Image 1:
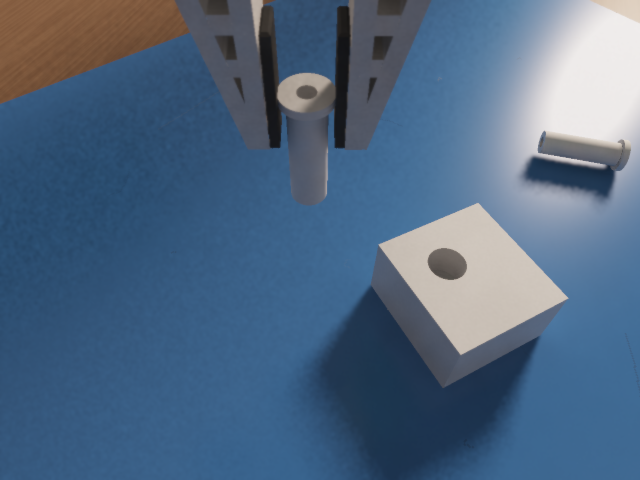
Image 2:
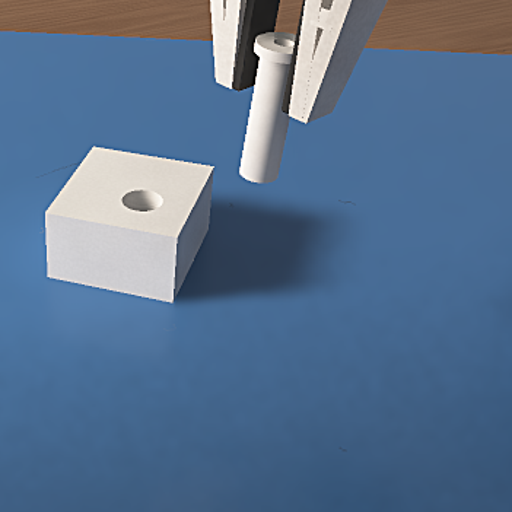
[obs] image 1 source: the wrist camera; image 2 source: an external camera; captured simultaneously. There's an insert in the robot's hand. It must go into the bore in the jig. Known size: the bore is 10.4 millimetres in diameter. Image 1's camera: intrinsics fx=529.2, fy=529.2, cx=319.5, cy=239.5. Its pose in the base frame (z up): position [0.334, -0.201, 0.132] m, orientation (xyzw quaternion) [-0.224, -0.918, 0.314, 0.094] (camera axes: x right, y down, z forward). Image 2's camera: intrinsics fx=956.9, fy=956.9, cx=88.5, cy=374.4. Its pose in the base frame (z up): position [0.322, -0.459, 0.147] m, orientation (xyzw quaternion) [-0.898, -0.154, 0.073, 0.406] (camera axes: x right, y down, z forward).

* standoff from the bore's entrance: 23.9 mm
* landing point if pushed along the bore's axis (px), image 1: x=307, y=253
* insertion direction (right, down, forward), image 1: [-0.03, 0.62, 0.79]
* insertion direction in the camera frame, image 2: [0.01, 0.75, 0.66]
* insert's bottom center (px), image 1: x=309, y=191
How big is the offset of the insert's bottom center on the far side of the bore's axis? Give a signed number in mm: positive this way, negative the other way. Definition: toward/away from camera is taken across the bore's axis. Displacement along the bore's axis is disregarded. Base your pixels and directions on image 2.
-25.9
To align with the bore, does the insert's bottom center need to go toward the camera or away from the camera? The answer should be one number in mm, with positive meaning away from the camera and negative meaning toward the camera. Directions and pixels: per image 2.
25.9
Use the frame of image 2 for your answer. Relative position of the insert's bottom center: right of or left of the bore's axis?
right
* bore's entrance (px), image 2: x=142, y=200
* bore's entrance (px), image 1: x=447, y=263
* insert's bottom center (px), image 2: x=258, y=173
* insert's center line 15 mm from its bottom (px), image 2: x=271, y=107
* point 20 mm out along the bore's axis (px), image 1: x=466, y=213
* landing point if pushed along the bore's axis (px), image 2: x=247, y=265
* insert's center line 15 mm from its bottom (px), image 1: x=307, y=144
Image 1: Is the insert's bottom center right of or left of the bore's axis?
left
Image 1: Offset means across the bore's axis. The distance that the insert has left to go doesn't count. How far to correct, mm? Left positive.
-36.5 mm
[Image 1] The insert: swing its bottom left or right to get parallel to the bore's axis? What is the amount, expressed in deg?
1° left
